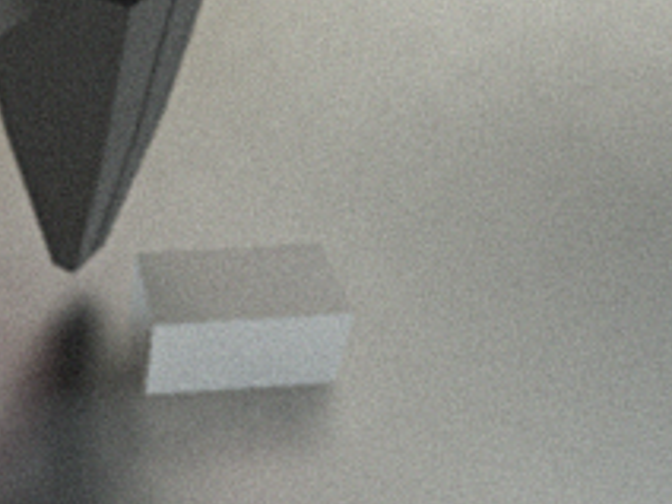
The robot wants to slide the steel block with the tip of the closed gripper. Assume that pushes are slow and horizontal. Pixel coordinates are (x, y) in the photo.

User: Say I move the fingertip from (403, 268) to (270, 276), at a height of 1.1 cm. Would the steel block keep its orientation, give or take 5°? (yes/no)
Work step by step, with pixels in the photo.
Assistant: In the photo, it goes mostly left.
The center of mass is at (234, 317). Projected to the push's height, it's at (235, 313).
The push's line passes above the center of mass.
Pushing left, above the center of mass, turns it counterclockwise.
Answer: no
